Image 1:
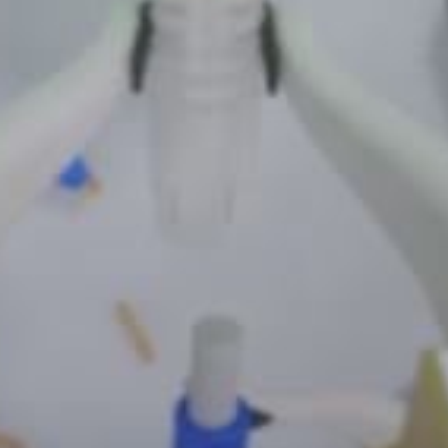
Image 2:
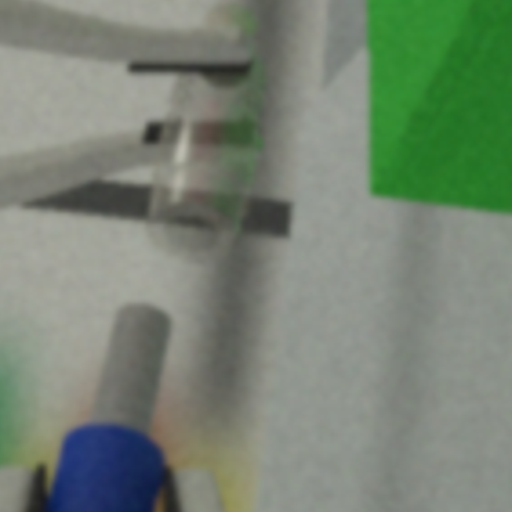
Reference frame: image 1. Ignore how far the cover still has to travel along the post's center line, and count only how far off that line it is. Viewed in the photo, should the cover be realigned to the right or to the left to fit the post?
Right

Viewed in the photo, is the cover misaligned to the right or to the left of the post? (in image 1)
Left

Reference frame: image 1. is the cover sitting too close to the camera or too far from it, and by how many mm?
too far from the camera, 4.3 mm

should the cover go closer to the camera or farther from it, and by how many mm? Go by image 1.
closer to the camera, 4.3 mm
